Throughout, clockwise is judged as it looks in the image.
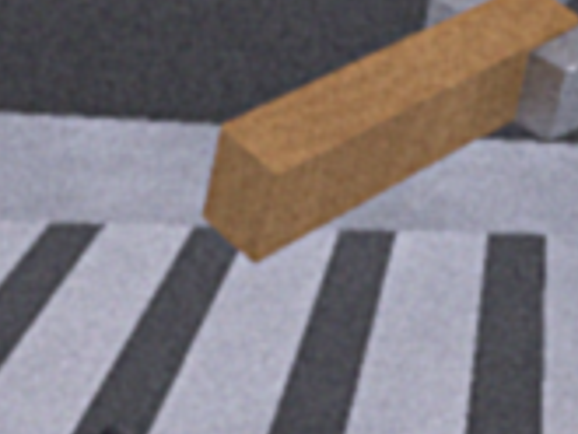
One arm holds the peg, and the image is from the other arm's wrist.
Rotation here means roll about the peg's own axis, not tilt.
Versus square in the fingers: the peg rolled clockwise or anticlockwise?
Clockwise
